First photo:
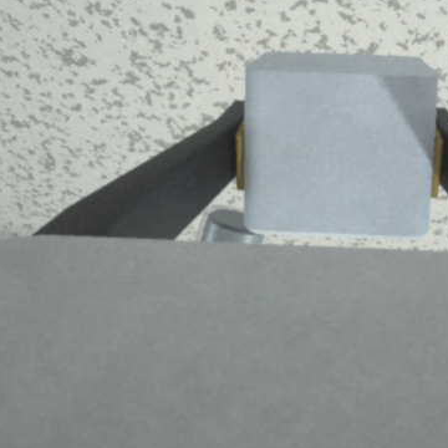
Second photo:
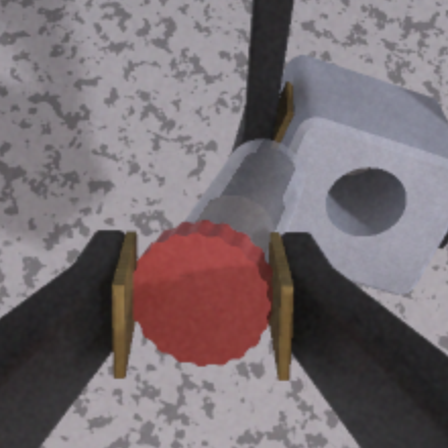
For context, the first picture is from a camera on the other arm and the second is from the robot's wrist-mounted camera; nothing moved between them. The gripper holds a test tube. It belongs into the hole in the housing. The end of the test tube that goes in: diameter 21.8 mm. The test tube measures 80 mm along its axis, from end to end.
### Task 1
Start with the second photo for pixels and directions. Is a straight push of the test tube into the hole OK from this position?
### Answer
Not yet. Swing the test tube's rear end 9° right and 14° away from the camera, pivoting on its leading end. Move the test tube 25.7 mm right and 15.7 mm away from the camera. Then slide it straight in.
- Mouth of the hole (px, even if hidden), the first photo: (335, 212)
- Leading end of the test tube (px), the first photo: (238, 217)
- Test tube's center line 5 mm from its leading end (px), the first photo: (234, 232)
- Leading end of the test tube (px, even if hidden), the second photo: (264, 177)
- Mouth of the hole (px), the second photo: (365, 202)
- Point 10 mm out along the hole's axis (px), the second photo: (371, 222)
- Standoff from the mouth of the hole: 2.9 mm
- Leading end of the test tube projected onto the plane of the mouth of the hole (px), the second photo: (264, 171)
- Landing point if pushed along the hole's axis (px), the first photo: (238, 208)
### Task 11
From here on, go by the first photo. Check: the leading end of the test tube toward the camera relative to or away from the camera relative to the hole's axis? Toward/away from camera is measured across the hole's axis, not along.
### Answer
Away
